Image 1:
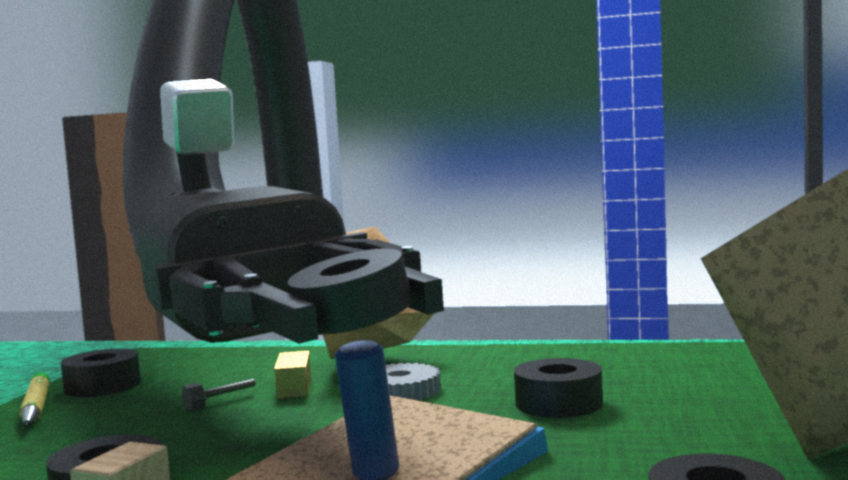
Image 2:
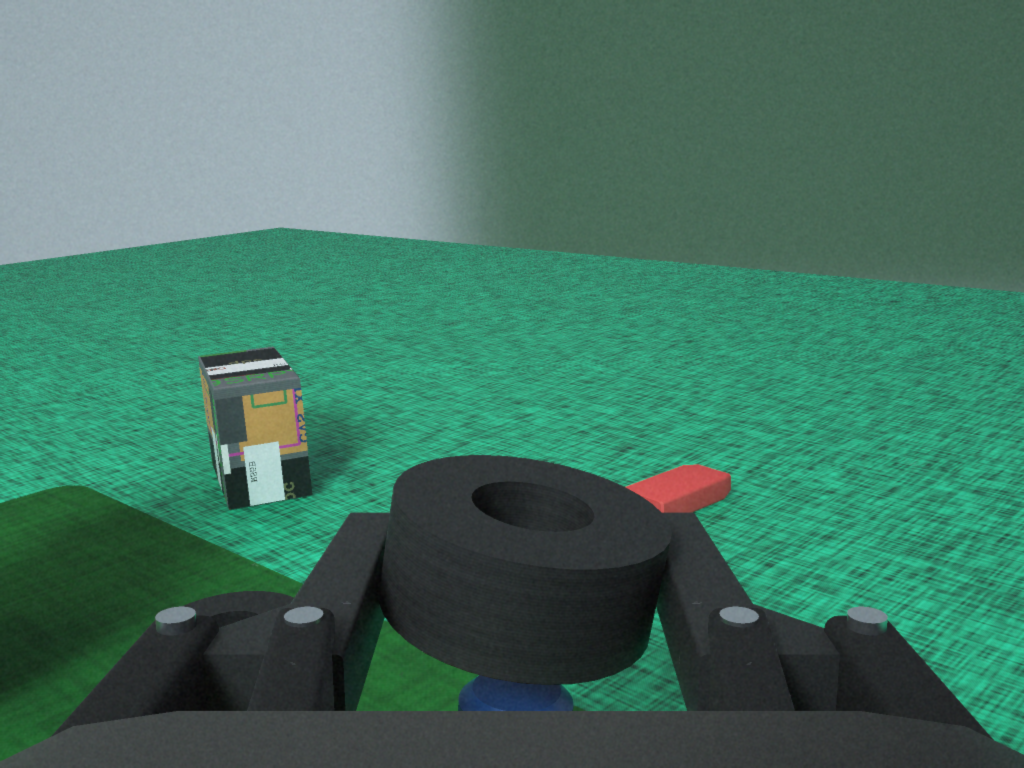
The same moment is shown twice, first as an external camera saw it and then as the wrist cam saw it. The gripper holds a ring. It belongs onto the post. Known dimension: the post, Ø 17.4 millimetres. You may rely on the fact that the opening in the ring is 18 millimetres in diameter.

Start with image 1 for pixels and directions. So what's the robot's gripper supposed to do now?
Tilt the ring's tail end 6° to the right, pivoting on its leading end. Shift the ring 1 mm to the left. Then push it straight on.
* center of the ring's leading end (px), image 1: [356, 312]
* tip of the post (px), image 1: [358, 346]
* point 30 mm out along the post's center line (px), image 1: [346, 264]
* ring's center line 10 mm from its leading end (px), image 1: [349, 285]
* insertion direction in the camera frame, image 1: [0.12, 0.97, 0.19]
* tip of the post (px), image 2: [516, 688]
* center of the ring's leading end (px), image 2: [514, 609]
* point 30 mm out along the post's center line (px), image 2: [527, 499]
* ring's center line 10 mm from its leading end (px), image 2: [525, 548]
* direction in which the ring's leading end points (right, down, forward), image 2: [-0.16, 0.95, 0.25]
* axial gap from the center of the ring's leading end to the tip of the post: 12 mm
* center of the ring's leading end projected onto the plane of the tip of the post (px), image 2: [510, 685]
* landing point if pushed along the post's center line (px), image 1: [361, 346]
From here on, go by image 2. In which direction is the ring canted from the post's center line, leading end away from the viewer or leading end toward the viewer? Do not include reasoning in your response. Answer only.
away
